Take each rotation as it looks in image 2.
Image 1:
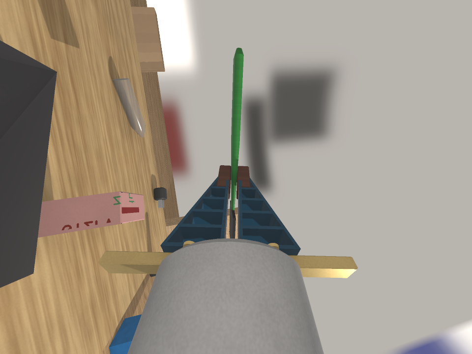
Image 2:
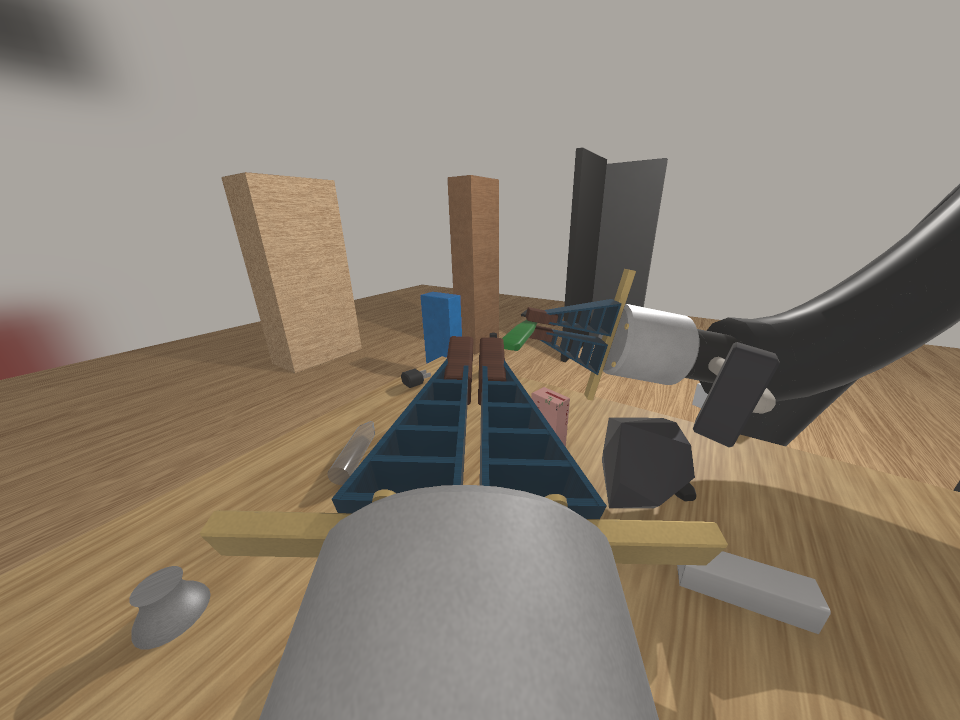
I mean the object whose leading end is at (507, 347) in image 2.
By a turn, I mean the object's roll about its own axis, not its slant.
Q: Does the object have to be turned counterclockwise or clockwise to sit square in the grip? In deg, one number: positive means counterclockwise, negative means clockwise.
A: -7
